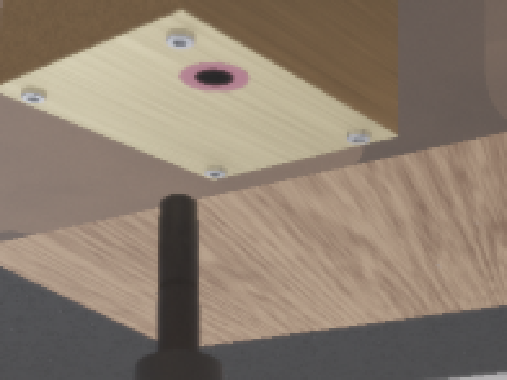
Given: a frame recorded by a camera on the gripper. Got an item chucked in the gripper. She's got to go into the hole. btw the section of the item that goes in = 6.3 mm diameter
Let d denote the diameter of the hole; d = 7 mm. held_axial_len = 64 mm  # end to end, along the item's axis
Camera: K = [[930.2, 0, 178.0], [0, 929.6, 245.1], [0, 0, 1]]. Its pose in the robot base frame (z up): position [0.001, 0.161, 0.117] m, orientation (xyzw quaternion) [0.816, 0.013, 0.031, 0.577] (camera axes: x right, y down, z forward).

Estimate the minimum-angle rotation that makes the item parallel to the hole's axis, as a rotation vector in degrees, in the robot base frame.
[20, -2, 2]
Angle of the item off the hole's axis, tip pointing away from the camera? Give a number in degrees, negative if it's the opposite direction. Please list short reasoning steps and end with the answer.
If it were straight, the item would be seen about 73° from end-on
It's seen about 53° from end-on
Its rear end leans 73 - 53 = 20° nearer to the camera, so its tip points further from the camera
Answer: 20
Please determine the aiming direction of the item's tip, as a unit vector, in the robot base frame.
[0.05, -0.26, -0.97]
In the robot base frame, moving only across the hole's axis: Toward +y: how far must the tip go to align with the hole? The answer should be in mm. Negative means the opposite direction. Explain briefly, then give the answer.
Move to the right ≈ 4.8 mm, along [0.99, 0.05, 0.09]
Move further from the camera ≈ 5.2 mm, along [0.06, -0.99, -0.09]
y: 4.8 × 0.05 + 5.2 × -0.99 = -4.9 mm
Answer: -4.9
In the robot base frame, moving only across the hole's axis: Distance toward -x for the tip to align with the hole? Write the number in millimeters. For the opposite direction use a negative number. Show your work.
Move to the right ≈ 4.8 mm, along [0.99, 0.05, 0.09]
Move further from the camera ≈ 5.2 mm, along [0.06, -0.99, -0.09]
x: 4.8 × 0.99 + 5.2 × 0.06 = 5.1 mm
Answer: -5.1
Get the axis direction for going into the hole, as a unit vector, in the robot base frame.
[0.09, 0.09, -0.99]
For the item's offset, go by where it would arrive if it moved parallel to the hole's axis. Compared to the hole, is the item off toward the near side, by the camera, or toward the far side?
Toward the near side, 5.2 mm.
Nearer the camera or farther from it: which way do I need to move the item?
Farther from it.
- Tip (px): (178, 201)
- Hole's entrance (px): (214, 77)
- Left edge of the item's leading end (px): (164, 201)
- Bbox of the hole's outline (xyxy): [194, 68, 234, 85]
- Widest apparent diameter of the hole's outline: 40 px
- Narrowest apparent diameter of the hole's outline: 17 px
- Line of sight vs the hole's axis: 65 degrees
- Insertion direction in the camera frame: [0.06, -0.97, 0.25]
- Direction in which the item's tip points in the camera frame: [0.00, -0.82, 0.57]
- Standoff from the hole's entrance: 24.3 mm
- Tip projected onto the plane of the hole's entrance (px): (186, 62)
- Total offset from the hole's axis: 7.1 mm
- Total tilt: 20 degrees
